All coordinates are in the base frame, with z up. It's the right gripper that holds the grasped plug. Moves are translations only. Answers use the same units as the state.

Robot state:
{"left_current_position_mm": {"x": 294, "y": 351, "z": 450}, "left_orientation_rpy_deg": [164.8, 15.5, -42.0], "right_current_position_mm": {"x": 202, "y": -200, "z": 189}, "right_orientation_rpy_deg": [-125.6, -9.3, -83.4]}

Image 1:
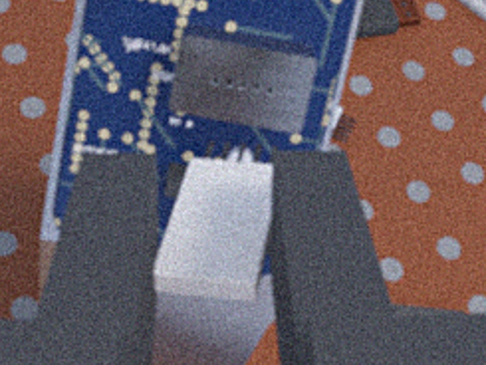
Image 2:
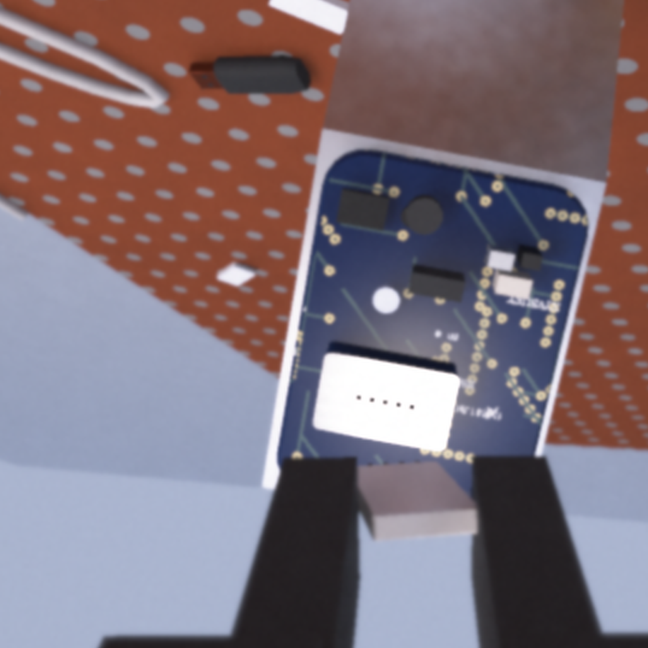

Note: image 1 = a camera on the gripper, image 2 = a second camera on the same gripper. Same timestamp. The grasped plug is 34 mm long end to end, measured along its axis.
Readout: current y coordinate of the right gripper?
-200
